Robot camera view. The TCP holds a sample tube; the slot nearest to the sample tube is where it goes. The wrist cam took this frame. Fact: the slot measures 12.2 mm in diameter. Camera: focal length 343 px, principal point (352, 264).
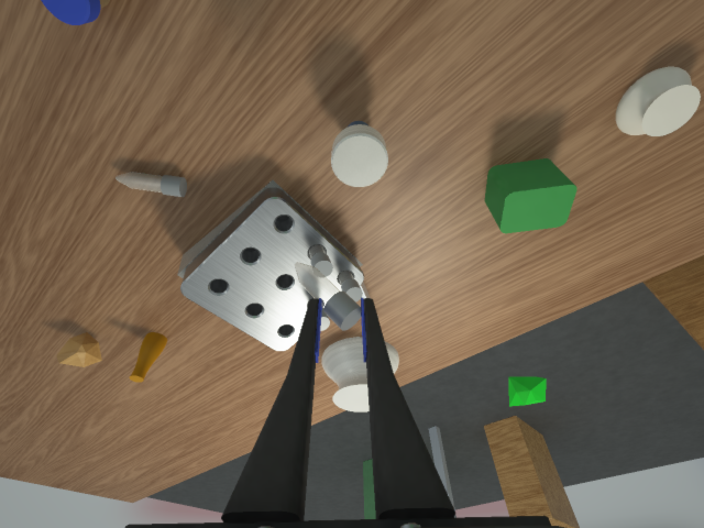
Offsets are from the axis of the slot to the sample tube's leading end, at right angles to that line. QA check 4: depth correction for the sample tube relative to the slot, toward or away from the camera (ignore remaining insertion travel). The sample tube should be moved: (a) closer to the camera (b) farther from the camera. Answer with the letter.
b
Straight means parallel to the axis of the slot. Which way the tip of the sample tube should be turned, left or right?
It should be turned to the right.
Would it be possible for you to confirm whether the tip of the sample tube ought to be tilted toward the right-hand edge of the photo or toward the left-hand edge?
It ought to be tilted toward the right-hand edge.
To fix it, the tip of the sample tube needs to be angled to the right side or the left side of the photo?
It needs to be angled to the right side.
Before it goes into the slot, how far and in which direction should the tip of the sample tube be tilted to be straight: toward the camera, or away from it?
20.1° away from the camera
